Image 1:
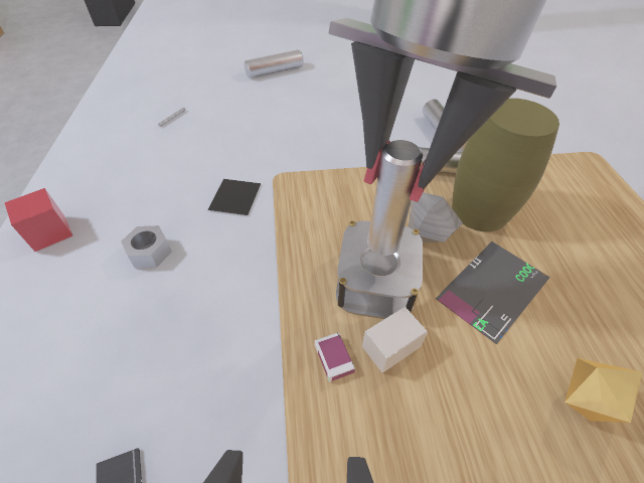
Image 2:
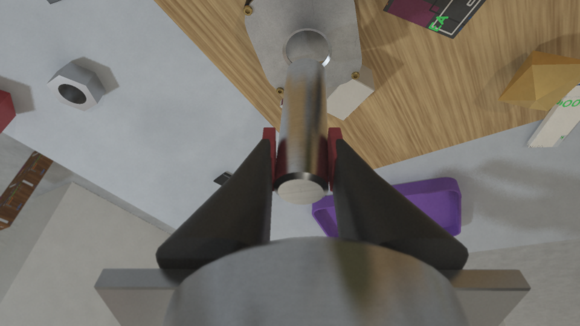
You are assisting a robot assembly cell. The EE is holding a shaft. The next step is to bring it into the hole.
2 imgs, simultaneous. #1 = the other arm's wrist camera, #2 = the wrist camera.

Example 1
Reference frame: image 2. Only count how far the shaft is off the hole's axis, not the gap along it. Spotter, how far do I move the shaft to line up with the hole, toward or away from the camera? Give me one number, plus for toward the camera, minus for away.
+1.2 mm
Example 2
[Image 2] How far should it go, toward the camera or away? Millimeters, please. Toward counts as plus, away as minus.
+1.2 mm
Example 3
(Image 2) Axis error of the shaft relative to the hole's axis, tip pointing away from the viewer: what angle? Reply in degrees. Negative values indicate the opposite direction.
1
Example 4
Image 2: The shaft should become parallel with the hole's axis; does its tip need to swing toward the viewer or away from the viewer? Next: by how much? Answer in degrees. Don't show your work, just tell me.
1° toward
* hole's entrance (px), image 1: (380, 260)
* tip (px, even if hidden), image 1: (383, 244)
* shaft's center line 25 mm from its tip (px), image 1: (388, 220)
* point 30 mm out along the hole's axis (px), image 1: (385, 233)
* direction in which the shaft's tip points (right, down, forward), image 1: [-0.01, 0.65, 0.76]
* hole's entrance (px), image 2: (307, 51)
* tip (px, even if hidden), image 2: (306, 73)
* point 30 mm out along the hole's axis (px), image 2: (305, 83)
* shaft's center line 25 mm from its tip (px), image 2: (304, 102)
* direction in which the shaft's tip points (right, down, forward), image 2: [0.06, -0.78, 0.62]
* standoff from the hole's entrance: 1.98 cm
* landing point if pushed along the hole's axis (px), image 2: (307, 53)
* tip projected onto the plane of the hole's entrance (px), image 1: (379, 261)
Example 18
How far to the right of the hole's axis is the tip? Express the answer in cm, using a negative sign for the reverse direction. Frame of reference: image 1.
-0.02
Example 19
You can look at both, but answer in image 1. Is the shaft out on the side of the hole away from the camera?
No
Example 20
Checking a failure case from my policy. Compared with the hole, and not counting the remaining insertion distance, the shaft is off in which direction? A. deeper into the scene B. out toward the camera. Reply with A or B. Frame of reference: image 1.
B
